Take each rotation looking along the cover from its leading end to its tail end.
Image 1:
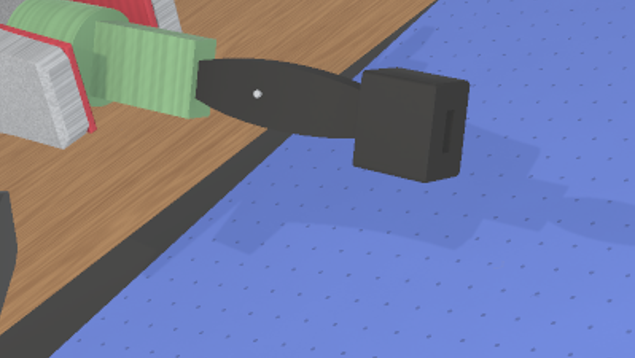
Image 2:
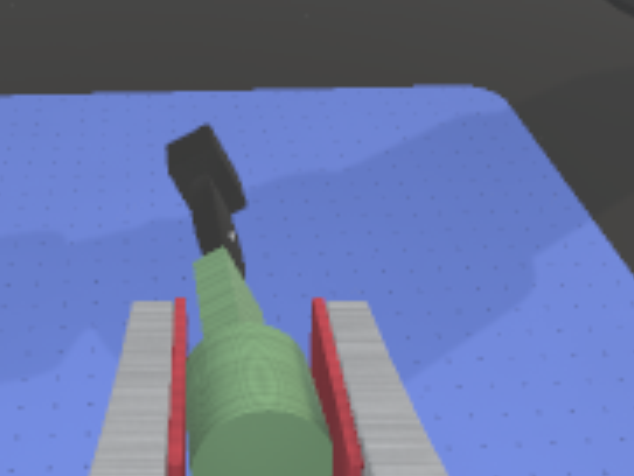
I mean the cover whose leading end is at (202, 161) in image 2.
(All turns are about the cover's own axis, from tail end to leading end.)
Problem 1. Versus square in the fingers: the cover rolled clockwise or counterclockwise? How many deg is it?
Clockwise, 28°
